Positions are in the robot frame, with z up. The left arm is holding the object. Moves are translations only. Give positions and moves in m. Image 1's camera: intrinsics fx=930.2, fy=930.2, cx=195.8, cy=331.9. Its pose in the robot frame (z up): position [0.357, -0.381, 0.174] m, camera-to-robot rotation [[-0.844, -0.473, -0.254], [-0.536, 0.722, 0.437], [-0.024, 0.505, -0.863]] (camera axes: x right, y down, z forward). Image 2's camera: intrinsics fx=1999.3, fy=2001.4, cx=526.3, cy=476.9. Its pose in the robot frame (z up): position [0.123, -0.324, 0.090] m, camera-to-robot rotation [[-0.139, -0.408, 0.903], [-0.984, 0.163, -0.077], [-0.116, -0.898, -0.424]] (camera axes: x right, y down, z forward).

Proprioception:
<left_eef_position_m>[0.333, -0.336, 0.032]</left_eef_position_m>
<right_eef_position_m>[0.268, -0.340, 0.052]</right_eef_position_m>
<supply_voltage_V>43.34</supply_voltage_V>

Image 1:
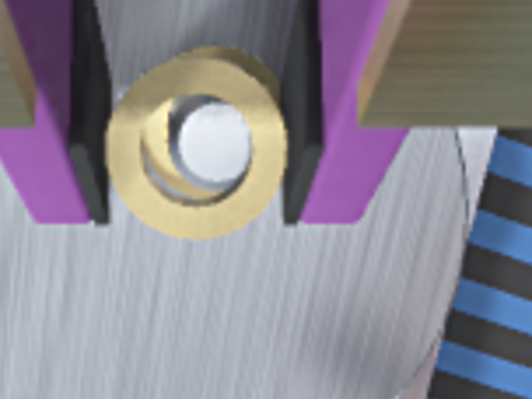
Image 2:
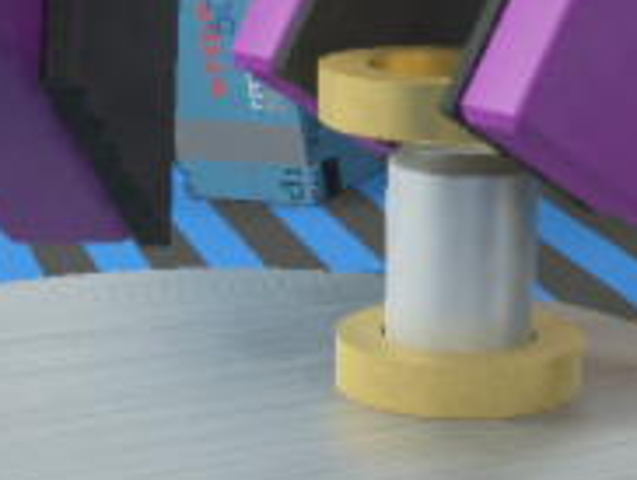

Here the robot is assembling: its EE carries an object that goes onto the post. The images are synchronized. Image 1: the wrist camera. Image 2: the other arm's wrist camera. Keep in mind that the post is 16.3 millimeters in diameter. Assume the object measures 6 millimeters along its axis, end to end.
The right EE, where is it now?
[0.268, -0.340, 0.052]
